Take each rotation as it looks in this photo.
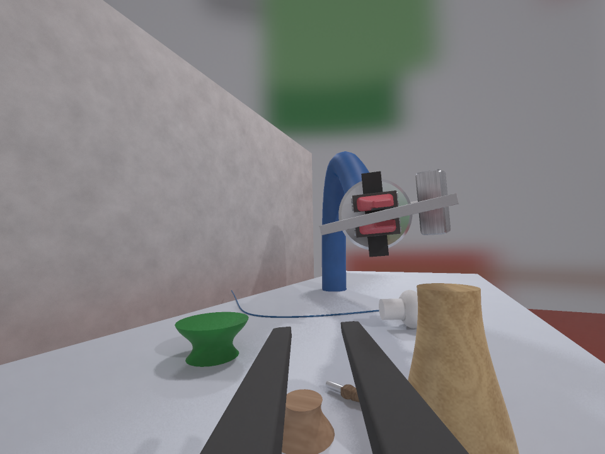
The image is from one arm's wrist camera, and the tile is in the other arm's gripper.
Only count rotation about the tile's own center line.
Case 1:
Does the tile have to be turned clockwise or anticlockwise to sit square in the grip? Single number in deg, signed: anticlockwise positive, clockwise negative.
-8
